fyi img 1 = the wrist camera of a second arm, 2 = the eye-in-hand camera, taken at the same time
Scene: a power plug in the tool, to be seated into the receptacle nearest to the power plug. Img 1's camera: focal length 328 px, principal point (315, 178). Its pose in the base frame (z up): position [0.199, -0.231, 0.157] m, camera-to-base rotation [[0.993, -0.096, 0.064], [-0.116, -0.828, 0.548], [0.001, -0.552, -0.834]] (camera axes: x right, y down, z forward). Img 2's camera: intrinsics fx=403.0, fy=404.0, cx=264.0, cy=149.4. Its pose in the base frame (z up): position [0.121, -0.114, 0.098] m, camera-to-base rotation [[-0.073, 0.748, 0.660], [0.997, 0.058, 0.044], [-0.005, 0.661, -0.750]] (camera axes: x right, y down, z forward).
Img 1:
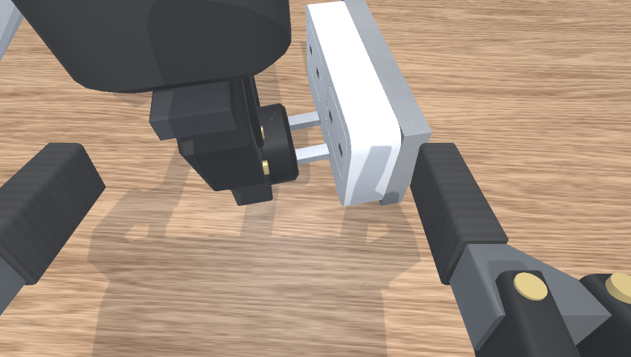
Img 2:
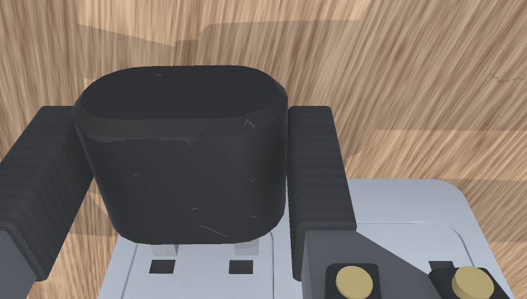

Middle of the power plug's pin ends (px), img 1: (324, 133)
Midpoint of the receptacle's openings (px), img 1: (335, 132)
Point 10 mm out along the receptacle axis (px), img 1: (315, 135)
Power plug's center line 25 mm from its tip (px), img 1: (274, 143)
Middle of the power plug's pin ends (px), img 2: (206, 250)
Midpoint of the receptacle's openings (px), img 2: (201, 266)
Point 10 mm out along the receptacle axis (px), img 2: (197, 245)
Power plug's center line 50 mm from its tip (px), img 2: (180, 90)
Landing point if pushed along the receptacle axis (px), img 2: (208, 261)
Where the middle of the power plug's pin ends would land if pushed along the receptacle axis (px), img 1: (334, 132)

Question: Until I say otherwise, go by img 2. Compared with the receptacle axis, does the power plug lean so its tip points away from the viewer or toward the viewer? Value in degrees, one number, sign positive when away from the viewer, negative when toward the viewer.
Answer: -3

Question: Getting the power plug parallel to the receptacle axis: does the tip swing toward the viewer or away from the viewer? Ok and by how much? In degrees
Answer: Away, 3°

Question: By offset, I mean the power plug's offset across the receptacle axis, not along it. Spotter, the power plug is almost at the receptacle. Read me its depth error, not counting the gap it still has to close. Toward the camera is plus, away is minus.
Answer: -1.1 mm

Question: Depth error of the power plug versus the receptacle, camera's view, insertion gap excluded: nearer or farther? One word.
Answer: farther
